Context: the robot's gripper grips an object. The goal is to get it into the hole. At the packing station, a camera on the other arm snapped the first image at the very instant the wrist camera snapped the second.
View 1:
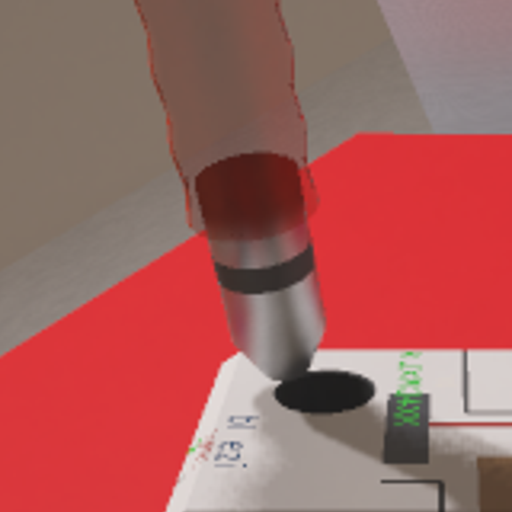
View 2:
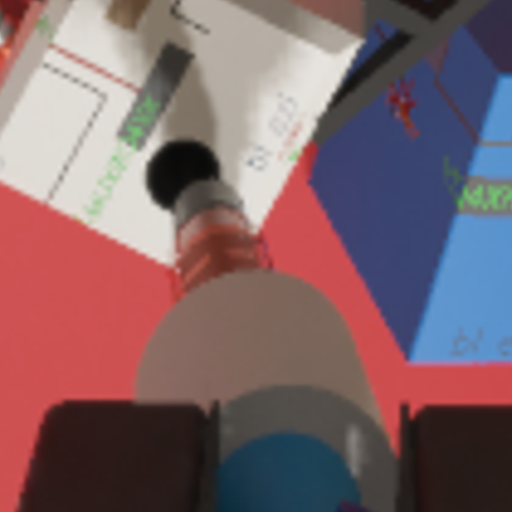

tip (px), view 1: (287, 367)
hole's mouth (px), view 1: (325, 391)
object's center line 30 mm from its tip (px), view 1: (217, 39)
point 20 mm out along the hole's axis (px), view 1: (314, 173)
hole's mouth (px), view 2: (183, 177)
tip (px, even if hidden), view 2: (205, 203)
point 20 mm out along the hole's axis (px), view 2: (166, 270)
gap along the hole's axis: 2.1 mm
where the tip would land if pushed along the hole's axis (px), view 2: (206, 193)
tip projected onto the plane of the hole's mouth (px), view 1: (288, 388)
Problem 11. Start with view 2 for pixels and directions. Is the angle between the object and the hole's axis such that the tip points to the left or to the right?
left
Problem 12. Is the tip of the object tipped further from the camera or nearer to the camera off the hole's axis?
further
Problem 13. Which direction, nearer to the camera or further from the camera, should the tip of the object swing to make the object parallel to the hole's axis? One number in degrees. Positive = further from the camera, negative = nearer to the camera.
-8
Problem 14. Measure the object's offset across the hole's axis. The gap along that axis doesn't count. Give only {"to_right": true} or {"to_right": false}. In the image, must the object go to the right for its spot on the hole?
{"to_right": false}
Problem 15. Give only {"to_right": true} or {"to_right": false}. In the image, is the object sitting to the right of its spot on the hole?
{"to_right": true}
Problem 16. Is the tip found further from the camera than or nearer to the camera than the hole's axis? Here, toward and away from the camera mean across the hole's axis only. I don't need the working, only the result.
further
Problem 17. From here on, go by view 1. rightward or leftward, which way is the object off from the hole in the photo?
leftward
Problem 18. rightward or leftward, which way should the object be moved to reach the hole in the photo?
rightward
